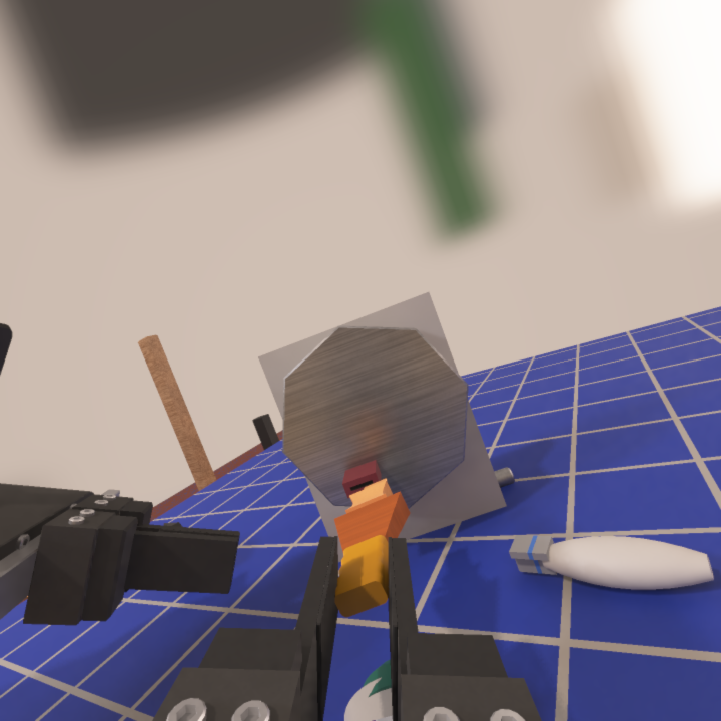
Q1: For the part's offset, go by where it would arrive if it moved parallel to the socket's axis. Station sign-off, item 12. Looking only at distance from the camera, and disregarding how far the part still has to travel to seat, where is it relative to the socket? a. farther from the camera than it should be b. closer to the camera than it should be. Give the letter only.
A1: b
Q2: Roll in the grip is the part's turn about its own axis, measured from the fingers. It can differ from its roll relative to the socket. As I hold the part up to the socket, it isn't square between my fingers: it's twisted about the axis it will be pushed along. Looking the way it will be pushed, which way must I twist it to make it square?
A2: Clockwise
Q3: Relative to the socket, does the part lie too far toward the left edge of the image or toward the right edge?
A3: It lies too far toward the right edge.
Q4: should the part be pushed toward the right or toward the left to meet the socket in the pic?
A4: toward the left
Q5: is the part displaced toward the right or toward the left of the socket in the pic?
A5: toward the right
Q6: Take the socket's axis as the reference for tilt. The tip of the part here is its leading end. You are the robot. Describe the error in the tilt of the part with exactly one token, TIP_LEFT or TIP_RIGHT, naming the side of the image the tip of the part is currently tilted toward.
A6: TIP_RIGHT
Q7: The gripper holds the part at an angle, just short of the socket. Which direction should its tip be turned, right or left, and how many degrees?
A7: Left, 3 degrees
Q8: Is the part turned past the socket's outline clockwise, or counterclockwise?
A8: counterclockwise
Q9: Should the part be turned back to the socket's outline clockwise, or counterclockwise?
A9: clockwise
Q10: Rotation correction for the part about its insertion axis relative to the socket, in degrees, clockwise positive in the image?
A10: +5
